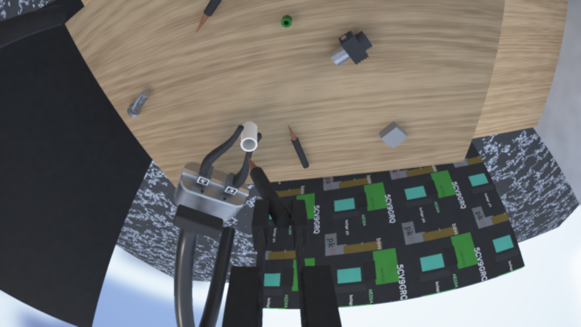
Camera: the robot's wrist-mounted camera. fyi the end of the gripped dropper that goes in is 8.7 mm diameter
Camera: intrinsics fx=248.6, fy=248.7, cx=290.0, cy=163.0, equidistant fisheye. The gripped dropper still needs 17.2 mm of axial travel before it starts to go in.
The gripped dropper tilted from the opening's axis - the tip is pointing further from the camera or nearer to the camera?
Further

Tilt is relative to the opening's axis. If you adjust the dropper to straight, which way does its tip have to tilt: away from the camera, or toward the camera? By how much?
Toward the camera, 13 degrees

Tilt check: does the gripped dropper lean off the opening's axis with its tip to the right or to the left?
Left

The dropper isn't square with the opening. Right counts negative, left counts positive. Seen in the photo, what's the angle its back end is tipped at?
-13°

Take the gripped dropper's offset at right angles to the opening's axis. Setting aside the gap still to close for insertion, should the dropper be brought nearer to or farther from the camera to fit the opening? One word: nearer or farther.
nearer

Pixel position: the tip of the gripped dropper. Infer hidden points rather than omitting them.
(248, 158)

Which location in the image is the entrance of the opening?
(248, 144)

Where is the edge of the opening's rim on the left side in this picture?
(242, 144)

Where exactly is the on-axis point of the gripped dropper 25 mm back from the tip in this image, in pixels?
(254, 169)

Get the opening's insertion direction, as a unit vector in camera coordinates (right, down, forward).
[-0.12, -0.64, 0.76]

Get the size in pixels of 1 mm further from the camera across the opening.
0.8

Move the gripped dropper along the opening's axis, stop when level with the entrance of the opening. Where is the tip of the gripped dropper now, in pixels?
(248, 148)

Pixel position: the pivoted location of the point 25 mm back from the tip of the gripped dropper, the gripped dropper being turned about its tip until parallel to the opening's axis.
(248, 175)
